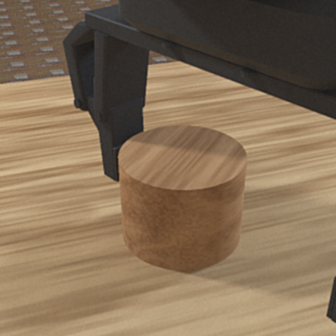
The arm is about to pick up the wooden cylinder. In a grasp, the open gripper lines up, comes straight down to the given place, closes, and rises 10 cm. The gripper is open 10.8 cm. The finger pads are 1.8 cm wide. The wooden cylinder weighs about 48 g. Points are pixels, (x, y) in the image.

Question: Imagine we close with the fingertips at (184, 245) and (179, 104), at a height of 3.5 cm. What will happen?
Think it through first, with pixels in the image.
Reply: Way in: clear.
The fingers overlap it by 0.4 cm from their tips.
Width at the pads: 5.0 cm
Once gripped, the pads press on it head-on.
Weight: about 48 g
Center of mass: (181, 194), 0.1 cm horizontally from the middle of where it's gripped
The pads can hold that.
Answer: It's held firmly, and lifts cleanly.
